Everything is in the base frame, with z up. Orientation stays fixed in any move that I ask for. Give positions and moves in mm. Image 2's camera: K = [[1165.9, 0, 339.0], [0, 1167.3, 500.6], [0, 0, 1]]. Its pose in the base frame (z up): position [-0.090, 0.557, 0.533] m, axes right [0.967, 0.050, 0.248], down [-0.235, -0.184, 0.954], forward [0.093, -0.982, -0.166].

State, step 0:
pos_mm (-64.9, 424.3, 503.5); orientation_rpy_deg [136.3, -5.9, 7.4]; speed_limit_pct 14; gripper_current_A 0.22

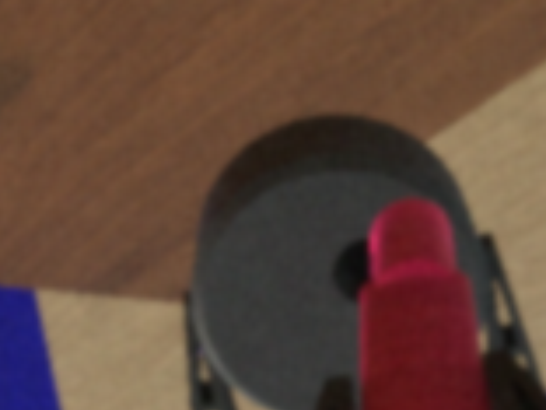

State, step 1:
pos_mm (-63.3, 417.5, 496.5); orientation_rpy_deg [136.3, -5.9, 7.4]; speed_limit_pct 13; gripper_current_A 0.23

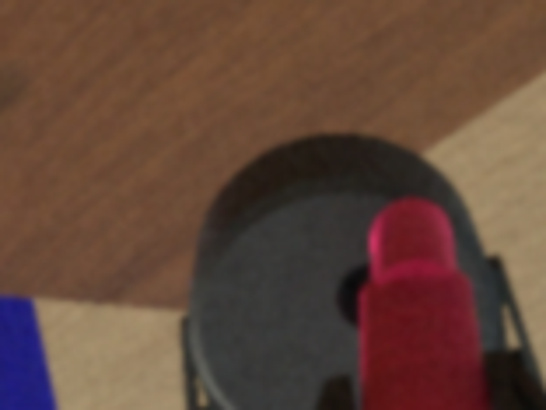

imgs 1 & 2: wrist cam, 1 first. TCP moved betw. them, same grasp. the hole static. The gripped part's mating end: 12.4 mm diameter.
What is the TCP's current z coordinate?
496.5
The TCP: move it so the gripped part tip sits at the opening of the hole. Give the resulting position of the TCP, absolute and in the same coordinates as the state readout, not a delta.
(-69.2, 403.2, 500.3)
